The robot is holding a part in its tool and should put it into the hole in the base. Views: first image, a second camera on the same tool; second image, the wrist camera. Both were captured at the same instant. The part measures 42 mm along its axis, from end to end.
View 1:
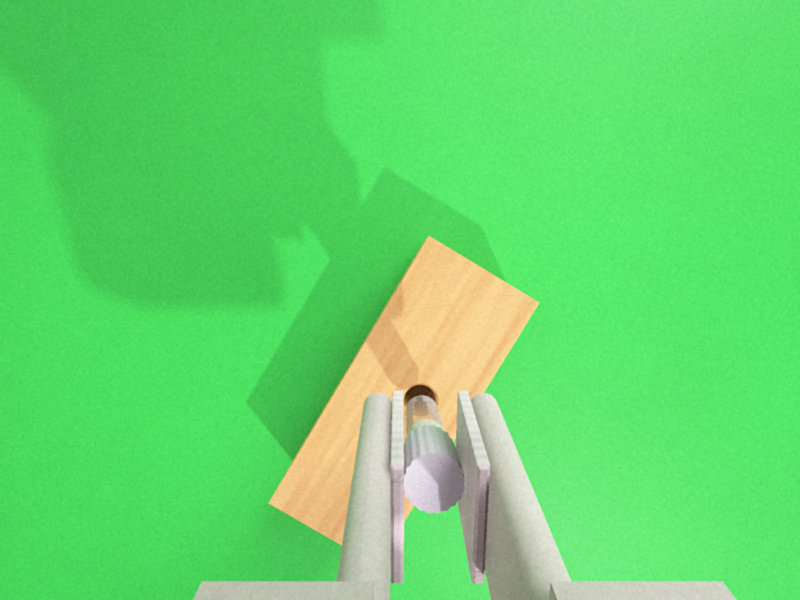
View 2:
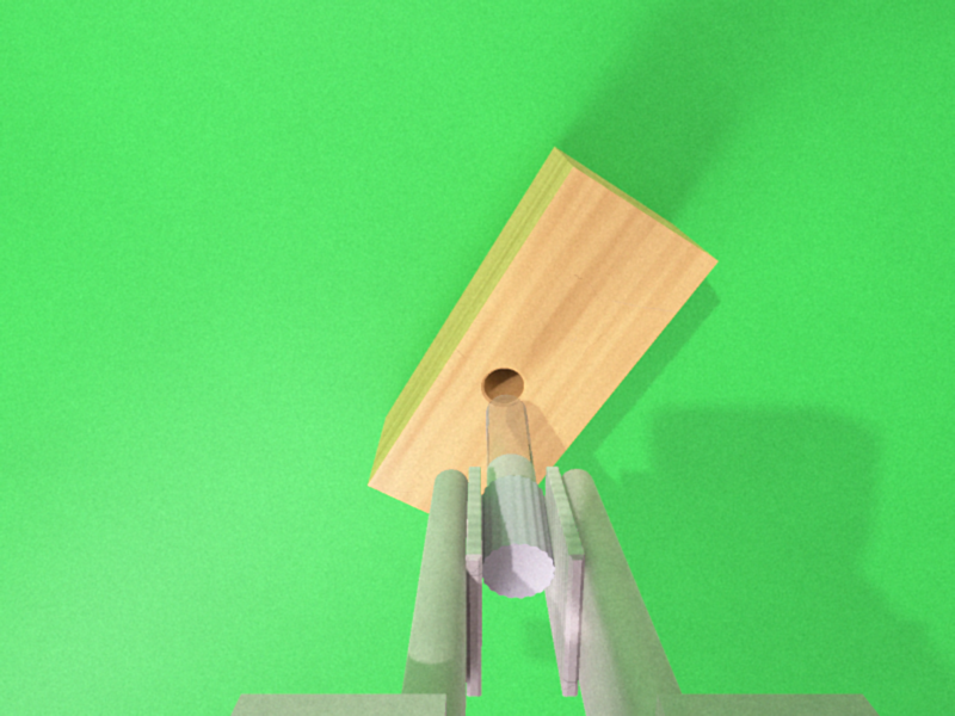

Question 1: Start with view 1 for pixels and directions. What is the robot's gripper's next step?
It's lined up and straight, so slide it straight in.
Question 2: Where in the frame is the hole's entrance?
[420, 401]
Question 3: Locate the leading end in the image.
[421, 410]
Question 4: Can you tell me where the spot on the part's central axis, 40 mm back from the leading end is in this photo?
[433, 477]
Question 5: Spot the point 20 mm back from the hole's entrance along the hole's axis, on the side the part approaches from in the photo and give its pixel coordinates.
[423, 424]
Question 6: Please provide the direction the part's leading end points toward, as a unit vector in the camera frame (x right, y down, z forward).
[-0.01, -0.06, 1.00]
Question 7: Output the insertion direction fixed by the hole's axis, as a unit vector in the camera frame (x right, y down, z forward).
[0.00, -0.06, 1.00]
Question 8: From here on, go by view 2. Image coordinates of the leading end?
[506, 410]
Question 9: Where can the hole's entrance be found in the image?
[504, 387]
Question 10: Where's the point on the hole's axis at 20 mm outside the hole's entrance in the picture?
[508, 439]
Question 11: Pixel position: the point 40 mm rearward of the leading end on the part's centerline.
[516, 559]
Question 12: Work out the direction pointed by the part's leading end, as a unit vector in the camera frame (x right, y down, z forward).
[0.01, -0.44, 0.90]
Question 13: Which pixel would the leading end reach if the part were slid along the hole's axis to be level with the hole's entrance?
[504, 387]
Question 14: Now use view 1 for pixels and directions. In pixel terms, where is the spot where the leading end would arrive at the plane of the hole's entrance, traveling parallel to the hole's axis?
[419, 400]
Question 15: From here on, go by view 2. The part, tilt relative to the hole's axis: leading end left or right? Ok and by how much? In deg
0°
